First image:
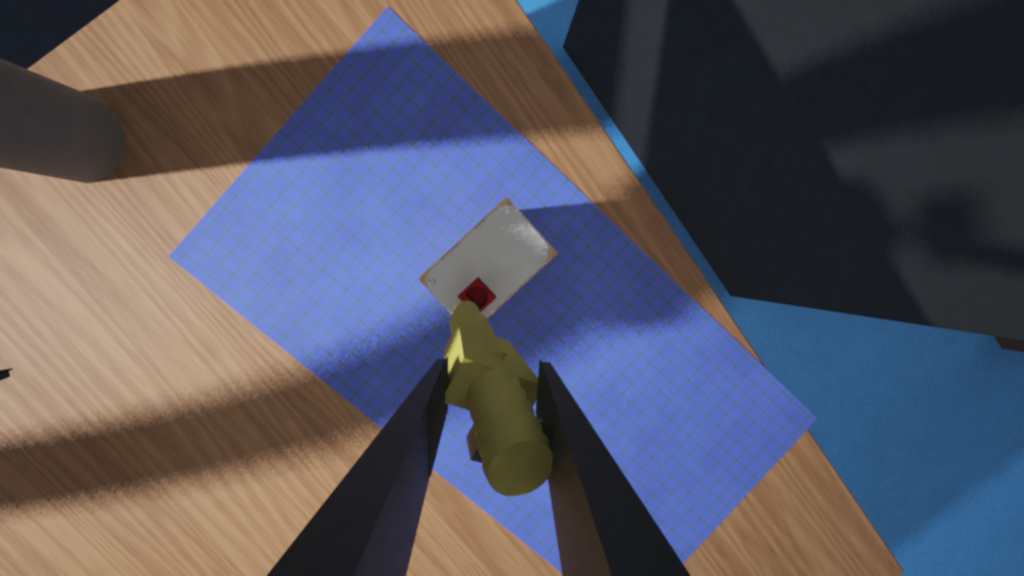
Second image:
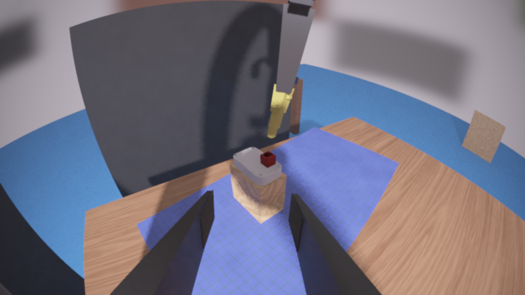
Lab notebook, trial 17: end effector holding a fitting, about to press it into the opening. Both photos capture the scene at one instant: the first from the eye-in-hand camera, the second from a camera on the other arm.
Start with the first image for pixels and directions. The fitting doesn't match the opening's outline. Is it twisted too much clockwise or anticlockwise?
anticlockwise
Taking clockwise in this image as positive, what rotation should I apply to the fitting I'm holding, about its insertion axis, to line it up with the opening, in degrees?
+21°
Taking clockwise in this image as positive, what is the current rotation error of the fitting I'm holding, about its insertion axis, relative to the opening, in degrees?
-21°
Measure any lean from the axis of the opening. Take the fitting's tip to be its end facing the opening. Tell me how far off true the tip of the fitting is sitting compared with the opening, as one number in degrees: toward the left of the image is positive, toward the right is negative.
11°
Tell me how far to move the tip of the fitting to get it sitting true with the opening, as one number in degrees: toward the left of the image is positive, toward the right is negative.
-11°
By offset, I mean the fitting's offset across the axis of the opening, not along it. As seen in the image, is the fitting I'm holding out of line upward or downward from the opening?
downward
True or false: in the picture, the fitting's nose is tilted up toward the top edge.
True
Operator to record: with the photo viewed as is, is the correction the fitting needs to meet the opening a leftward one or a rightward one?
Rightward
